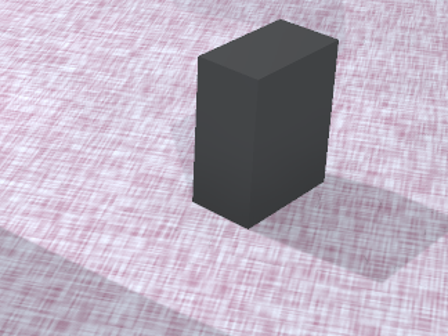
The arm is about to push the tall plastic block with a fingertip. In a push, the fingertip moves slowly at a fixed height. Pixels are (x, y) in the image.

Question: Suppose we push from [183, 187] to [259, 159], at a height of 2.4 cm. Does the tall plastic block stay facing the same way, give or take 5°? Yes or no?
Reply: No
